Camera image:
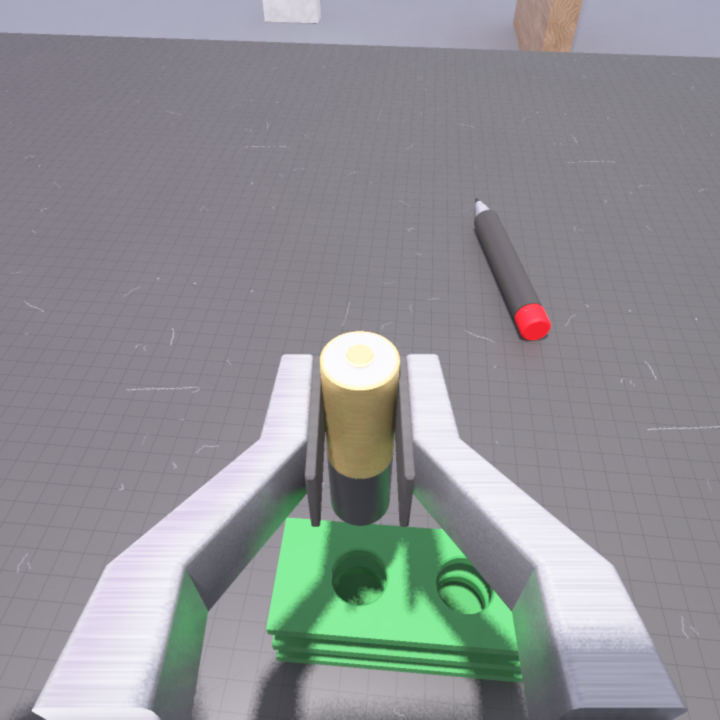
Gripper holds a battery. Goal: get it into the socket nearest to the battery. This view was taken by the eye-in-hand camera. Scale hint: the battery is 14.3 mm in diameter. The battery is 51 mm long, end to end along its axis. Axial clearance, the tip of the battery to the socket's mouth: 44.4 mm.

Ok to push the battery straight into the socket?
Yes. It's lined up and straight, so guide it straight in.
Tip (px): (360, 499)
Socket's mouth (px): (358, 575)
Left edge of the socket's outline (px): (330, 575)
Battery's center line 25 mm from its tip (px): (360, 439)
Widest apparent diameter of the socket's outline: 56 px
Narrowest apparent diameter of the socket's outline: 55 px
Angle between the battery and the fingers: 90.0°
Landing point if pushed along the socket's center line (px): (360, 574)
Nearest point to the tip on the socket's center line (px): (358, 501)
